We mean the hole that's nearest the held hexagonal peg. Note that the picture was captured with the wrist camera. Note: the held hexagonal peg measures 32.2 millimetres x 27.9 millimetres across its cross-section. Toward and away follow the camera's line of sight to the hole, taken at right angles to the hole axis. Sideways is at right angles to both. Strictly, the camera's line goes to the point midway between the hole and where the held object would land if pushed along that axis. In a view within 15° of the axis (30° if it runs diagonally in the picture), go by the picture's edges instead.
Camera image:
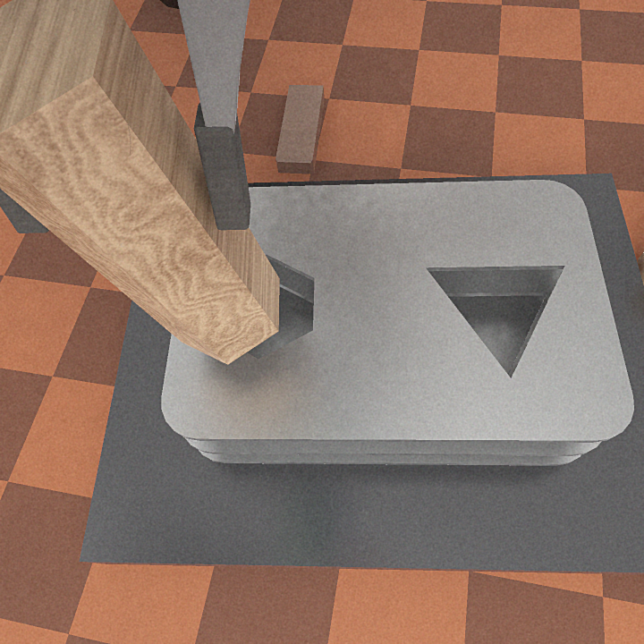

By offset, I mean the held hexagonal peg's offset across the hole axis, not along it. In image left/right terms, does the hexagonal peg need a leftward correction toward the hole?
No
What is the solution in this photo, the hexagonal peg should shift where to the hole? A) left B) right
B
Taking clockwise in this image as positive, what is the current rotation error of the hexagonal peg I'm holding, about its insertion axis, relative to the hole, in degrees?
-2°
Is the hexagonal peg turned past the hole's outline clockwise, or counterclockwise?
counterclockwise
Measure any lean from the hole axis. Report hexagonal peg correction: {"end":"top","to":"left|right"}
{"end":"top","to":"right"}
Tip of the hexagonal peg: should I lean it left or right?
Left.
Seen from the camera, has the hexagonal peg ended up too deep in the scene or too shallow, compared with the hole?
Too shallow
